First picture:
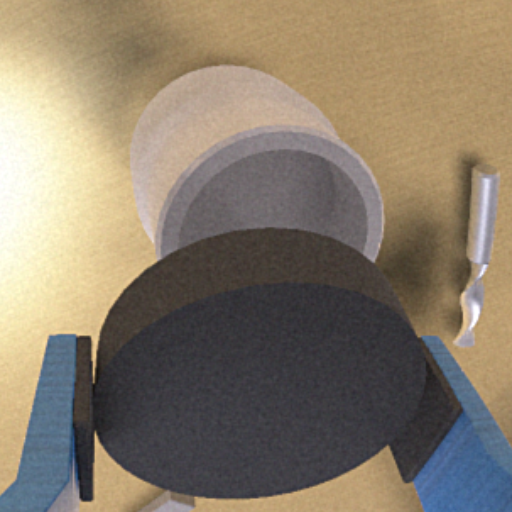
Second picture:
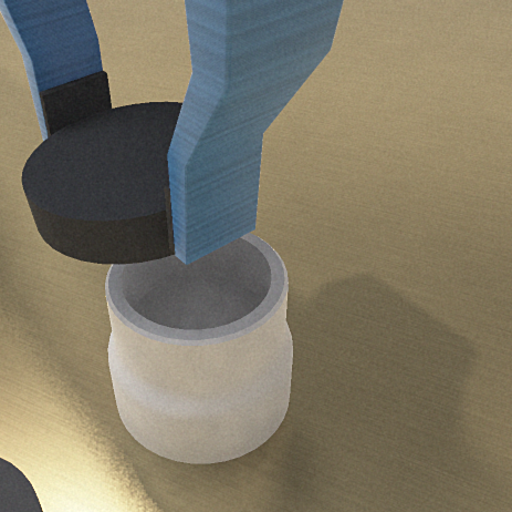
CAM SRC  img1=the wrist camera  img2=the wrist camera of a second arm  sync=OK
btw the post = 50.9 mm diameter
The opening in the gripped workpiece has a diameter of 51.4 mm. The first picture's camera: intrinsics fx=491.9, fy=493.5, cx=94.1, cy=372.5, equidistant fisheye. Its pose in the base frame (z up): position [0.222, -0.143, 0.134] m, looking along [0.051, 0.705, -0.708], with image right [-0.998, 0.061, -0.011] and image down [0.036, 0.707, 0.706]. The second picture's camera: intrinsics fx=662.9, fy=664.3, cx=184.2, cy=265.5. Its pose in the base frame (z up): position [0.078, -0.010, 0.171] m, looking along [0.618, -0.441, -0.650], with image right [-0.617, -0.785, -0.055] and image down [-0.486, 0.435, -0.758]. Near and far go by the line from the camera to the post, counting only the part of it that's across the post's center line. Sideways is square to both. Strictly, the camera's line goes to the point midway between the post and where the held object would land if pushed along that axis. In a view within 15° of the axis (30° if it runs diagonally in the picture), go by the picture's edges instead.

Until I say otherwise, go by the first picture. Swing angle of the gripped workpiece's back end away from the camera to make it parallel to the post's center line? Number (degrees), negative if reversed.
-1
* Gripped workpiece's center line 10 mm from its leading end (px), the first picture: (261, 407)
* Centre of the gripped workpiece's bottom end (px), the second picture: (140, 196)
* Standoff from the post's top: 25 mm
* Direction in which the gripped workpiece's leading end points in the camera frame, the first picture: [0.07, -0.75, 0.66]
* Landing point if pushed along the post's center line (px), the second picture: (149, 270)
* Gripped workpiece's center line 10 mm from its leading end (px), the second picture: (133, 162)
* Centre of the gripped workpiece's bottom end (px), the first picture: (253, 361)
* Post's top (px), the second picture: (195, 275)
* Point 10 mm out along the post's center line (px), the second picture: (194, 247)
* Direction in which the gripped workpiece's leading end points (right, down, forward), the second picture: [0.14, 0.76, 0.63]

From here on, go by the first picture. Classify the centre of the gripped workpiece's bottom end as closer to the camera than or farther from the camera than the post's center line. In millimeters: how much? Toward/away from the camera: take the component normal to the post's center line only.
3 mm farther
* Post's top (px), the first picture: (277, 244)
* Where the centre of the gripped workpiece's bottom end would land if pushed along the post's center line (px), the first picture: (226, 279)

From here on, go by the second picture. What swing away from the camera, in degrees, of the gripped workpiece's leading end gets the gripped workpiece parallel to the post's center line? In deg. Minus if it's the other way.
1

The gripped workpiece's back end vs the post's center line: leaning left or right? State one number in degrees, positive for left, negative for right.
5

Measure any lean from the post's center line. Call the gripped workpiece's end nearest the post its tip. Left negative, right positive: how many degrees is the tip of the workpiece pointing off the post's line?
5°
